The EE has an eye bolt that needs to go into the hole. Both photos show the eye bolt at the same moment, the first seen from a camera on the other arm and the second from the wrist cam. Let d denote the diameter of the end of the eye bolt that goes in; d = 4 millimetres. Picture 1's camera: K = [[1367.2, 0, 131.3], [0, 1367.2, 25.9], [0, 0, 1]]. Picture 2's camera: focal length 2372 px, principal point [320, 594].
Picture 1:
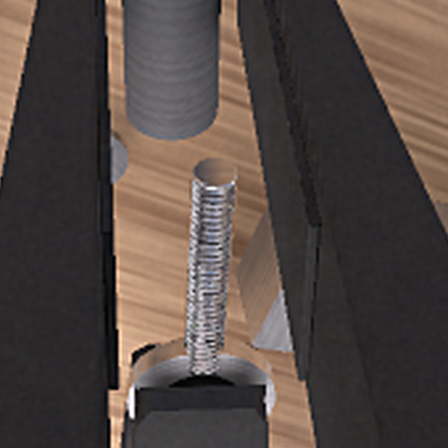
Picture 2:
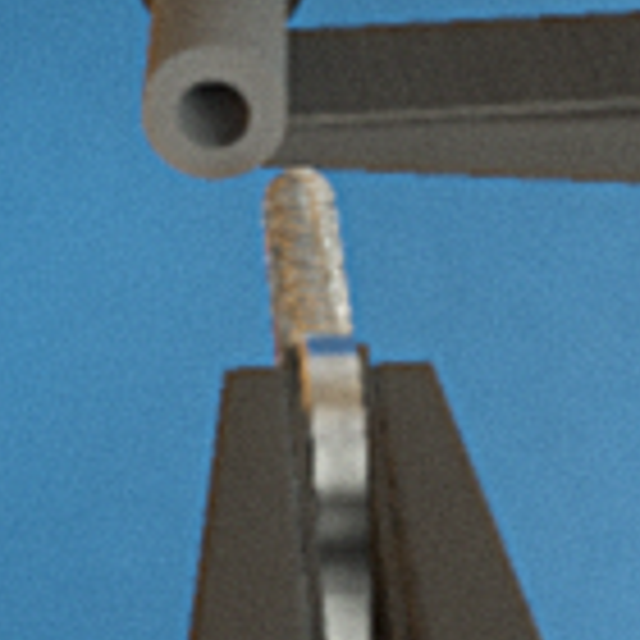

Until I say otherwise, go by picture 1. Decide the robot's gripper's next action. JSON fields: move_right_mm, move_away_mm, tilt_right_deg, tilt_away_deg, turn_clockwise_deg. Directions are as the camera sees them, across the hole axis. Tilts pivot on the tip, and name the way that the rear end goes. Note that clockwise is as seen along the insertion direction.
{"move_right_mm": -3.8, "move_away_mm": 4.3, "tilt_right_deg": 2, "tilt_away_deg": 3, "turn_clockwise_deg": 0}
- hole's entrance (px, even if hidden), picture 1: [171, 107]
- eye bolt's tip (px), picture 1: [215, 171]
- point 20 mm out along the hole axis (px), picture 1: [172, 257]
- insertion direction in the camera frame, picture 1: [-0.02, -0.76, -0.65]
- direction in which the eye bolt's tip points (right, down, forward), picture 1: [0.01, -0.79, -0.62]
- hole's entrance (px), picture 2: [213, 114]
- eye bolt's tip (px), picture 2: [297, 199]
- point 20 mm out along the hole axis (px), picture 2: [204, 298]
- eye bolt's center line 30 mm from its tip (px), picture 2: [330, 497]
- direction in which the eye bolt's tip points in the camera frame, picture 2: [-0.06, -0.58, 0.81]
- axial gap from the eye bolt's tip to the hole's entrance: 0.0034 m
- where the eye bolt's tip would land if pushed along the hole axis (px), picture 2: [297, 169]
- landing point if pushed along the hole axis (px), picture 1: [215, 143]
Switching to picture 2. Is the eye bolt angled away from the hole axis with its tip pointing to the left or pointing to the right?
left
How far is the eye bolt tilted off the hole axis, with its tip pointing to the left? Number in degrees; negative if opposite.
2
